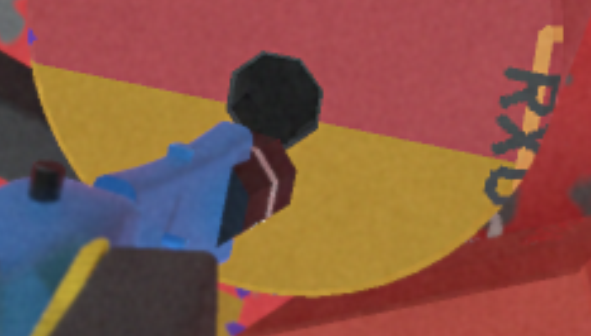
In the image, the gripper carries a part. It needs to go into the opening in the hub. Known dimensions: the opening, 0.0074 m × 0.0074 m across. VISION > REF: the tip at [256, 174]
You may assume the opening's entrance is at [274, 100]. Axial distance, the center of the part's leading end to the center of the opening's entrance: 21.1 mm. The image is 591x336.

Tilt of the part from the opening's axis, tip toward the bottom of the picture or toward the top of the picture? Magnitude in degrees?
3° down
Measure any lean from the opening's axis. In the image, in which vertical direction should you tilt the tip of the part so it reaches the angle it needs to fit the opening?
Up
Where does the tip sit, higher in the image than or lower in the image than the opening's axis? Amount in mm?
0 mm
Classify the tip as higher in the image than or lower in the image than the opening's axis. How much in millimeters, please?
0 mm
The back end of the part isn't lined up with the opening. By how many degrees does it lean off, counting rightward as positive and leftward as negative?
-10°
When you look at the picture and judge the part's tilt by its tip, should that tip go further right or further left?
The tip should go further left.
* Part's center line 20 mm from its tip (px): [137, 236]
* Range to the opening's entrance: 18.6 cm
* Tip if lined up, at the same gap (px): [211, 167]
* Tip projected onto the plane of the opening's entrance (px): [314, 106]
